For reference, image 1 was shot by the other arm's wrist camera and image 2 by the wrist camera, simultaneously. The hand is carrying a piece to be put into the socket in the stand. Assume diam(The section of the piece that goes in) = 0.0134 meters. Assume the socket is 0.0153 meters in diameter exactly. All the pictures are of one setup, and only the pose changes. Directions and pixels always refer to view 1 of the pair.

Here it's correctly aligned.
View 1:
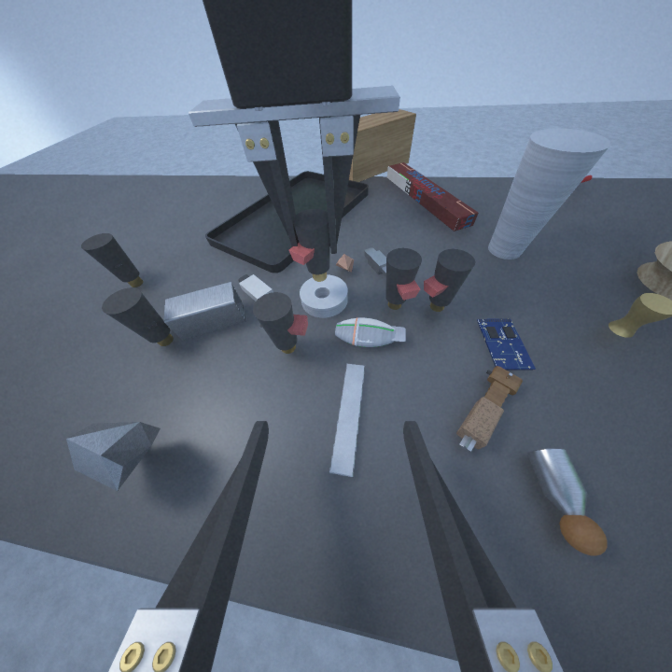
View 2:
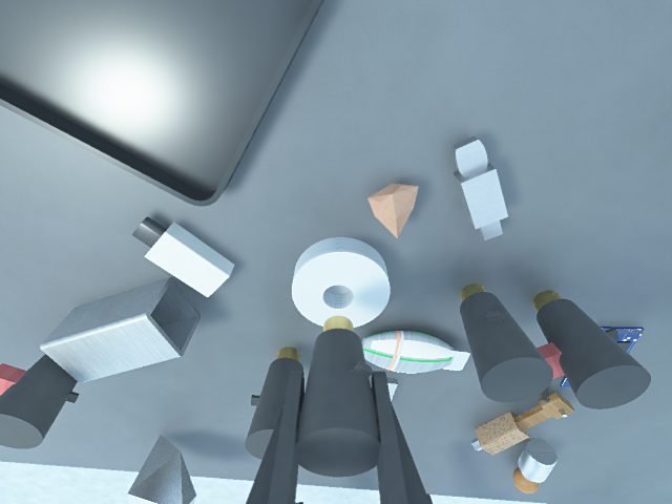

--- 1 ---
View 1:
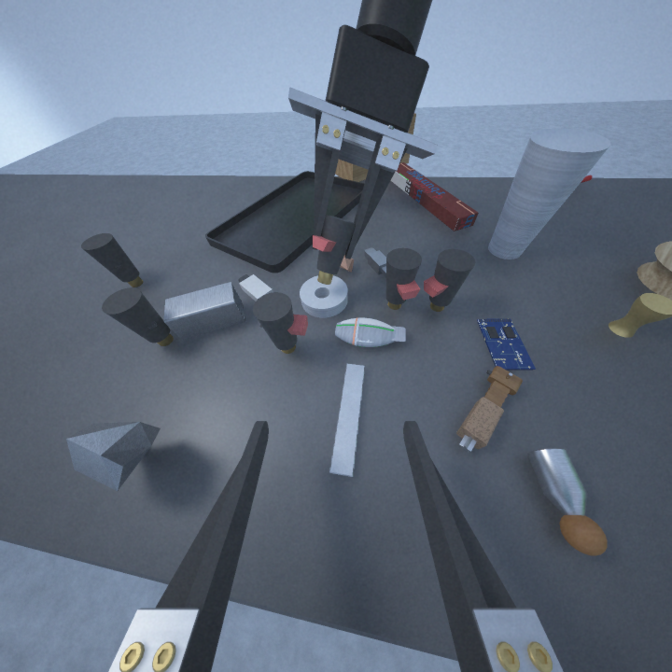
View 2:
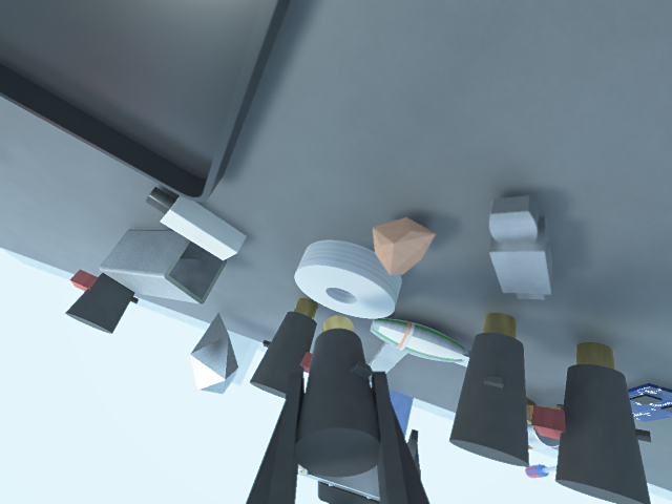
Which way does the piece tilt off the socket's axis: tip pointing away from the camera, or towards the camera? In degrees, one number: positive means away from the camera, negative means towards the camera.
-24
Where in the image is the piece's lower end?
x=324, y=282
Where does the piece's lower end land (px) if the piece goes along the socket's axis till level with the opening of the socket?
x=325, y=292

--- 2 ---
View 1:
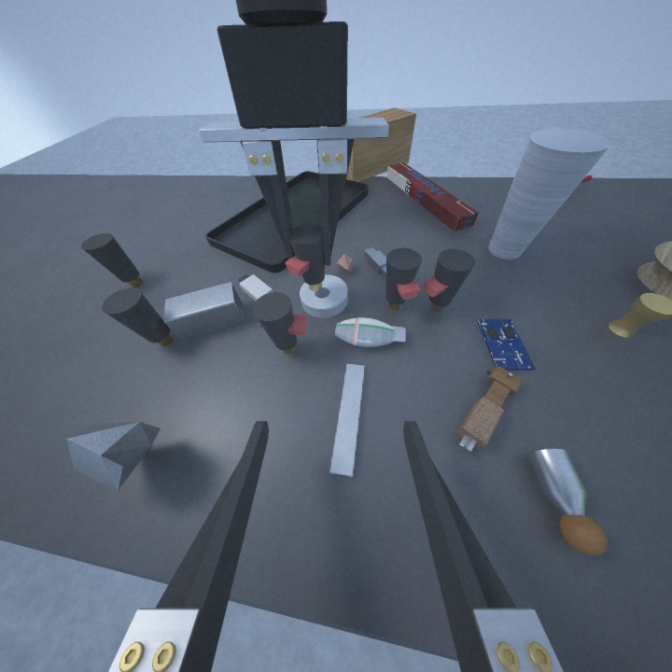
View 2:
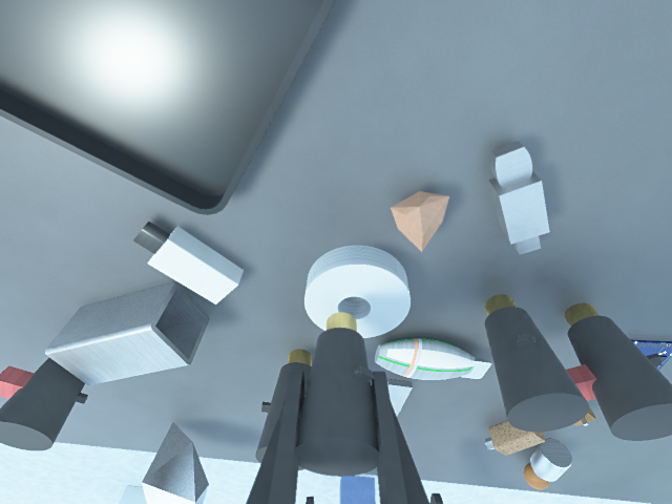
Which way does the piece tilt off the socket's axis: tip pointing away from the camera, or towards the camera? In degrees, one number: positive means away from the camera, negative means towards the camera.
0
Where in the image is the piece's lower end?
x=315, y=286
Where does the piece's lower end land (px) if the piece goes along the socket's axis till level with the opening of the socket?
x=316, y=292

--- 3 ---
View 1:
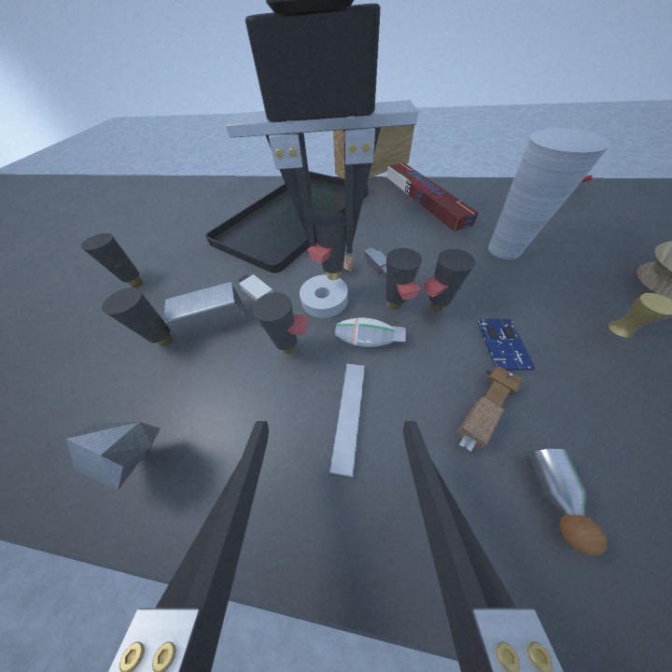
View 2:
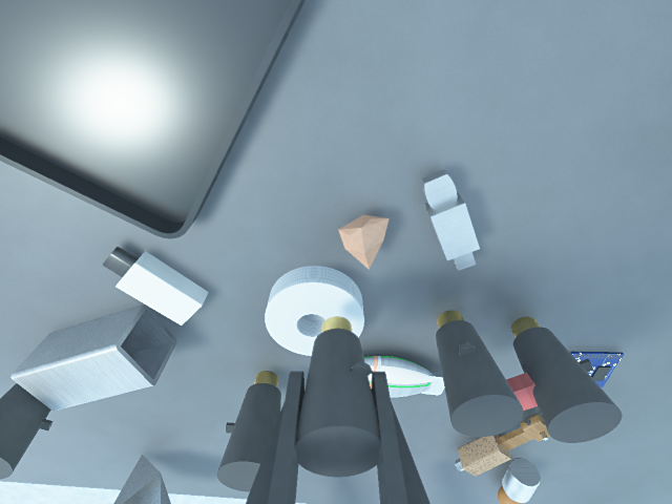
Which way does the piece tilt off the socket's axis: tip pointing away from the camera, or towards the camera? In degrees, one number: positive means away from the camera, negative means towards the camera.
-1
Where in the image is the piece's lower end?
x=333, y=276
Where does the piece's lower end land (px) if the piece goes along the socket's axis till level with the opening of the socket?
x=334, y=284
